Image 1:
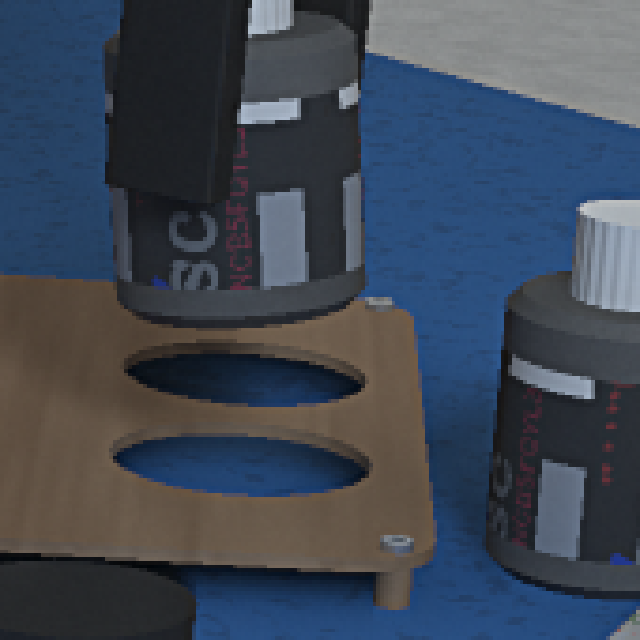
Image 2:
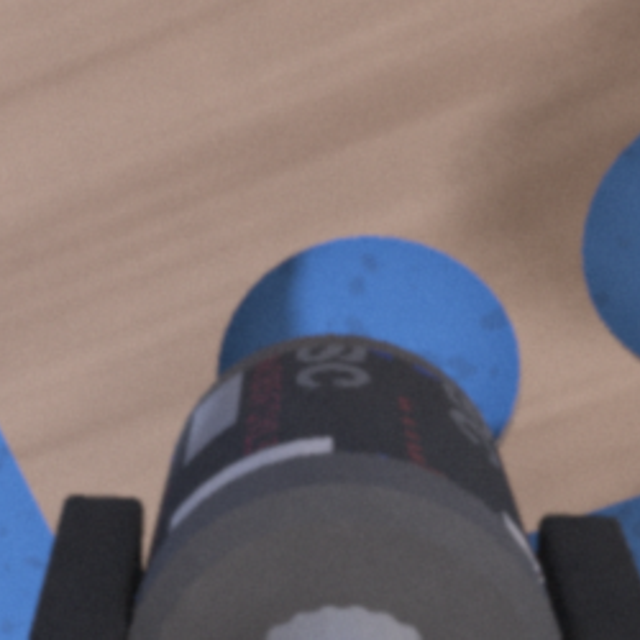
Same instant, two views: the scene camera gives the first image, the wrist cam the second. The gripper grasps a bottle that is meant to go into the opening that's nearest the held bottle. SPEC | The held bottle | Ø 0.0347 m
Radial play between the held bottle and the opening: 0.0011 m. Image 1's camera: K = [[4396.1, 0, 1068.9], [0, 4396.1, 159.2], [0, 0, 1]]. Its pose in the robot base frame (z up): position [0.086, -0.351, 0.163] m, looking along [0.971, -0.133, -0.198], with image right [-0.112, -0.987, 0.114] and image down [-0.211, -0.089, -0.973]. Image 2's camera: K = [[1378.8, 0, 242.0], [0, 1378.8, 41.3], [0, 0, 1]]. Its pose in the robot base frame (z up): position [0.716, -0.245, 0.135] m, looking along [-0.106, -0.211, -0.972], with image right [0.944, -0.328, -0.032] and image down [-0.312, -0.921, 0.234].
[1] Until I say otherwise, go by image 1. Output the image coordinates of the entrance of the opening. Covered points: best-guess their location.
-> (241, 458)
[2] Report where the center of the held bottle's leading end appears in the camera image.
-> (242, 304)
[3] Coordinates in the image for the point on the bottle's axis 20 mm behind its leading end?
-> (235, 164)
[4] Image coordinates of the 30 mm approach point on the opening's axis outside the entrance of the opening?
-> (257, 254)
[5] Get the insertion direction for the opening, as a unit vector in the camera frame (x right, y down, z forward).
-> [-0.11, 0.97, 0.20]
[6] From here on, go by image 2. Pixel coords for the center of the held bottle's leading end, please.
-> (335, 488)
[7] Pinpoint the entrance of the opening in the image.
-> (368, 379)
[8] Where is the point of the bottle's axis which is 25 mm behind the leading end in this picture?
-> (340, 614)
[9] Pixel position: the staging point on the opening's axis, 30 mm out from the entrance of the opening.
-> (386, 521)
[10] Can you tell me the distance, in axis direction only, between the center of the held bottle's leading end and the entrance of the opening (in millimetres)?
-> 23.8 mm
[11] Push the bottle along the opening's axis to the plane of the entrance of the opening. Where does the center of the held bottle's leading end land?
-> (328, 380)
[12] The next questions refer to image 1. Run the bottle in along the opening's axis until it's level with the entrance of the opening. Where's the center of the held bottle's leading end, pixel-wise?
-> (229, 466)
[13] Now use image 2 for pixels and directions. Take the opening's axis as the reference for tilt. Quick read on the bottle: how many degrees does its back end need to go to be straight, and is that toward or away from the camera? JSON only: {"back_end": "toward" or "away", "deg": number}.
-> {"back_end": "away", "deg": 7}
